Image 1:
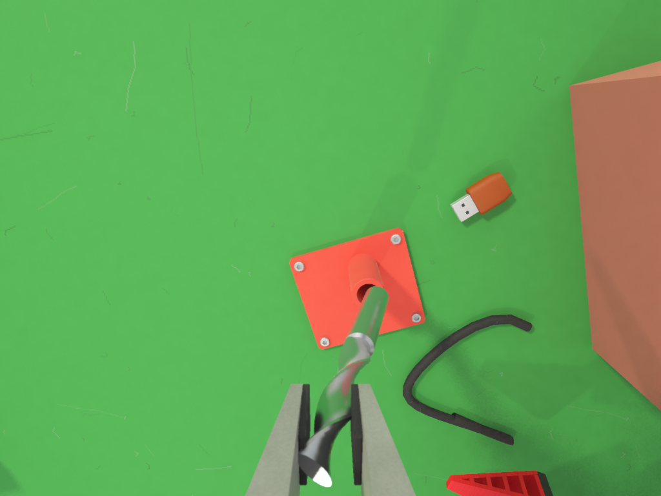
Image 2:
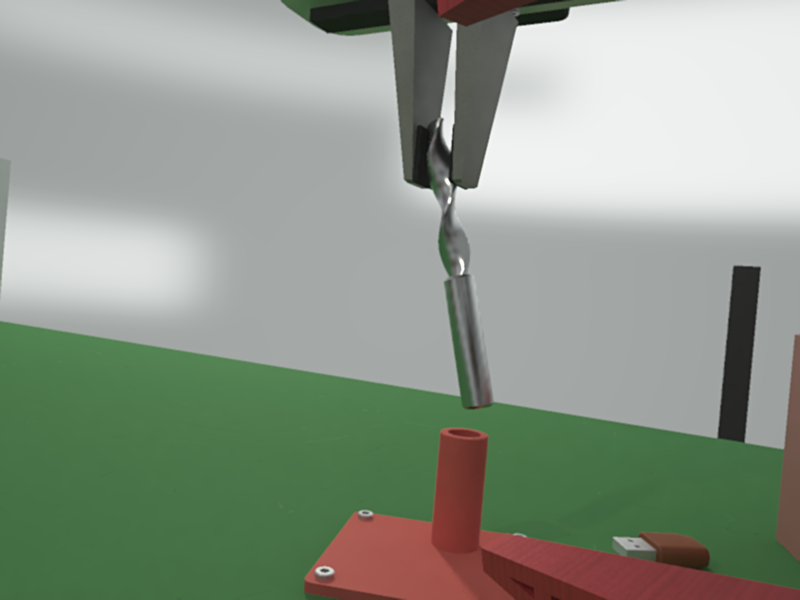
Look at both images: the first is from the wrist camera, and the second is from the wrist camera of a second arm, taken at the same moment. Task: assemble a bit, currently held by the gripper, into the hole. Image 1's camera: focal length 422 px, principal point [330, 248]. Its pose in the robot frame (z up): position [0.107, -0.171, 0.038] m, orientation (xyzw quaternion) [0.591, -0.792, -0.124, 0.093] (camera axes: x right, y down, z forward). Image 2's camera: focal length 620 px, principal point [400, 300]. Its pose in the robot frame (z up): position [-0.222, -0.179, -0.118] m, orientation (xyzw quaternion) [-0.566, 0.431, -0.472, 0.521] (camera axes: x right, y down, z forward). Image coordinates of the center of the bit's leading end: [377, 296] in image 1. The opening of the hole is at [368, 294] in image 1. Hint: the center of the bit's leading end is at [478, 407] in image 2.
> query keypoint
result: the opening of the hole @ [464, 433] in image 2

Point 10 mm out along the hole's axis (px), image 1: [370, 302]
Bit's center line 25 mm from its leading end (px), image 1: [369, 318]
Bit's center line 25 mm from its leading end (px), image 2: [468, 342]
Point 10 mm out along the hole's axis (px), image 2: [466, 406]
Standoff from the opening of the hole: 9.8 mm
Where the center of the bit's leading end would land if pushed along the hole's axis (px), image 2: [476, 433]
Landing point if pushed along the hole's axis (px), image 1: [375, 288]
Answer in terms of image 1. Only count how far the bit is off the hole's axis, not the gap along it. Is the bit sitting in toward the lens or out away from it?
in
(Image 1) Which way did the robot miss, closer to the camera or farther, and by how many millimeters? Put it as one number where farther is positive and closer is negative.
-2.5 mm
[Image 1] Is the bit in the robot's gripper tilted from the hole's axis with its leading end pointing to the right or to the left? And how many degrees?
Right, 14°
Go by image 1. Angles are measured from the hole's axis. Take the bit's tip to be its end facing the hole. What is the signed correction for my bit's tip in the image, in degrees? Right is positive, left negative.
-14°
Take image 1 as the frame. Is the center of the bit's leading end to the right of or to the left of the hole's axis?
Right
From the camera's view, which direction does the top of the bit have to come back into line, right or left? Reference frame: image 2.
Right
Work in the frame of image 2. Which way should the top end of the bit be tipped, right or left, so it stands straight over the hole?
It should be tipped right.
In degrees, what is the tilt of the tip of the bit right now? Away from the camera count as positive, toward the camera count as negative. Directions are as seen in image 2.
-5°
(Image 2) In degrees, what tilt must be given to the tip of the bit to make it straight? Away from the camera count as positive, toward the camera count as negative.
+5°
